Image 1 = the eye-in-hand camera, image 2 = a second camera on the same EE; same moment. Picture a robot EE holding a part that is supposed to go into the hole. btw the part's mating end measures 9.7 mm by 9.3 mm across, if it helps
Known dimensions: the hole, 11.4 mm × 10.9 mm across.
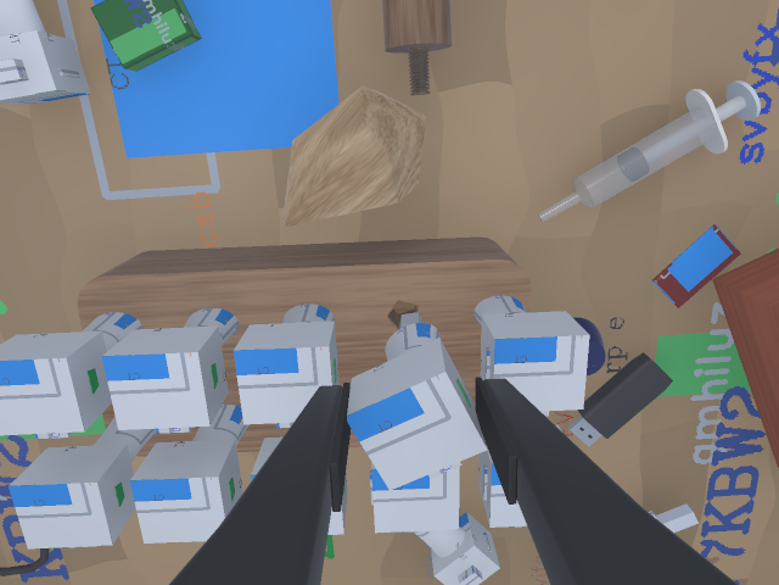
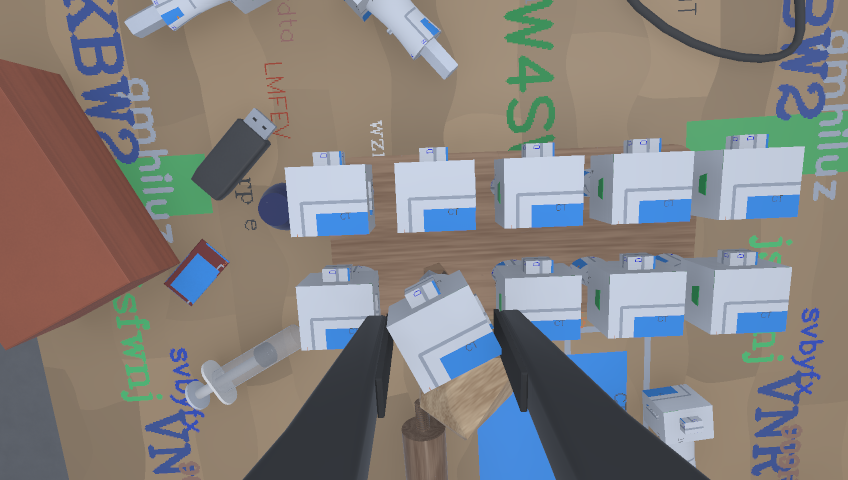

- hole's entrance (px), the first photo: (404, 315)
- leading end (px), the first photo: (411, 323)
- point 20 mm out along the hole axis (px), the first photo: (407, 336)
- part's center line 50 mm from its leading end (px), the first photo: (414, 393)
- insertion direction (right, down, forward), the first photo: [-0.02, -0.31, 0.95]
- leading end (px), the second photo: (430, 280)
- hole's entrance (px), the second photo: (435, 276)
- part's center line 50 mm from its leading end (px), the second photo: (440, 318)
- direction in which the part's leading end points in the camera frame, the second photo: [-0.05, -0.15, 0.99]
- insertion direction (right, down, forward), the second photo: [0.00, -0.16, 0.99]
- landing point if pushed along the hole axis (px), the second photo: (430, 276)
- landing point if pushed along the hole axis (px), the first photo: (410, 315)
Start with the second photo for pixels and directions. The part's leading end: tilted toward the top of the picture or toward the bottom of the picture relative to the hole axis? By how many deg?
down, 1°
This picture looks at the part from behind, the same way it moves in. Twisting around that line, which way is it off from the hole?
Counterclockwise.
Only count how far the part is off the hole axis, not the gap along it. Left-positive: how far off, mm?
2 mm
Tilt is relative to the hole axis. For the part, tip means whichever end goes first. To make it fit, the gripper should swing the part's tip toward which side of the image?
Right
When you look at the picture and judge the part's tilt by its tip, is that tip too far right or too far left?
The tip is too far left.
